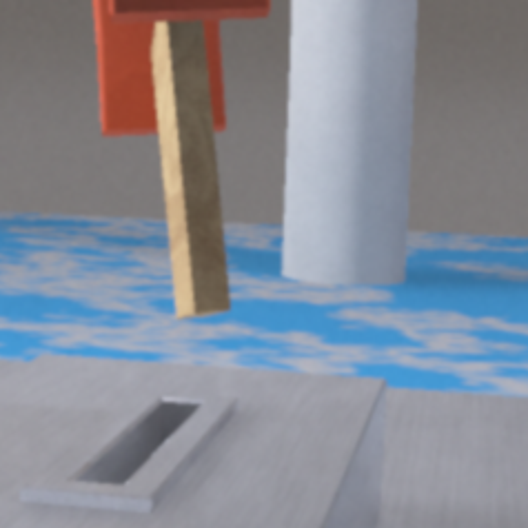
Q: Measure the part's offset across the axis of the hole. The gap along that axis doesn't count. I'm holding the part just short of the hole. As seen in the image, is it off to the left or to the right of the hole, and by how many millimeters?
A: To the right, 7.5 mm
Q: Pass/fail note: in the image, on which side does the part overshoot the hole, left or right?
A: Right
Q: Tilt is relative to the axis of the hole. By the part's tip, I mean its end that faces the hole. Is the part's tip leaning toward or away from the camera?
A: It's leaning toward the camera.
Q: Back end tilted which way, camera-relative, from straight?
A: Away from the camera.
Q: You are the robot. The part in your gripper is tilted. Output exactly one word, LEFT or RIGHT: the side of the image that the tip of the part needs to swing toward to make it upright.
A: LEFT
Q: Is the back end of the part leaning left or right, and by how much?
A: Left, 7.7°
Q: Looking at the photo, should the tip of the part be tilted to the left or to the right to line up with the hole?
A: To the left.
